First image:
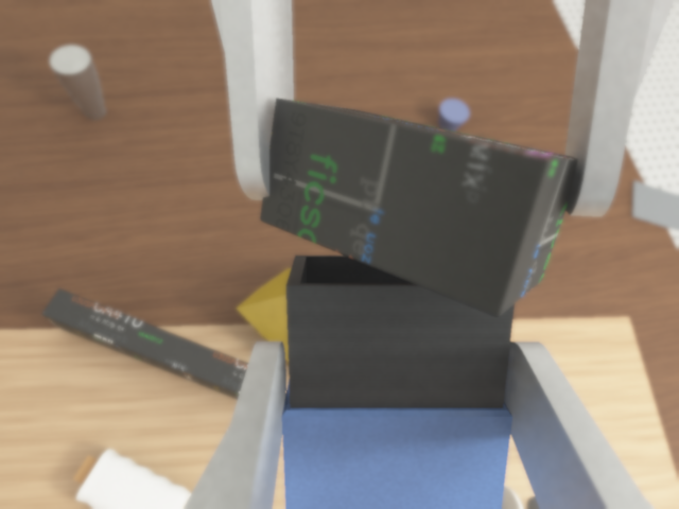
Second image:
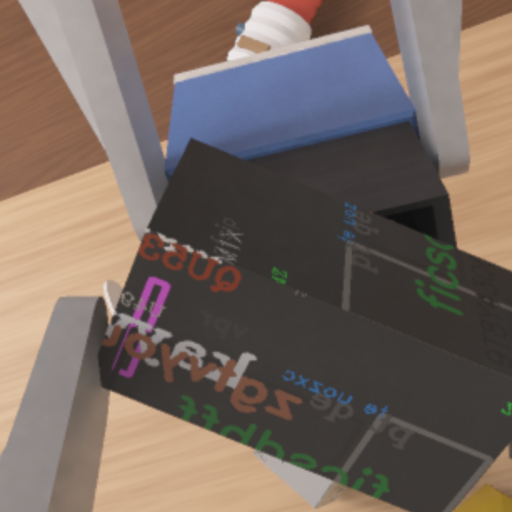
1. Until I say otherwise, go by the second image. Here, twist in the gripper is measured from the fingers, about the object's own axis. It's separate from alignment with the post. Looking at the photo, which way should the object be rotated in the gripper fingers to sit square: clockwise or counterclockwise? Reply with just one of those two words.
counterclockwise

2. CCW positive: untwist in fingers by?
+21°

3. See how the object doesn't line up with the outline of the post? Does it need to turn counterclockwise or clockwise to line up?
counterclockwise

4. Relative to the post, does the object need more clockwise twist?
No.

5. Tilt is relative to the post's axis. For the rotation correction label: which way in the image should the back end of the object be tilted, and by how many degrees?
Right, 11°

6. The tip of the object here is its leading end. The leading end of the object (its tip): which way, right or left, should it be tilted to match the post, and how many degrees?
Left, 11°

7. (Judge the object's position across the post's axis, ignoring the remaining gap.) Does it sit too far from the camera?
No.

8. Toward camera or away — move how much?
3.7 mm away from the camera.
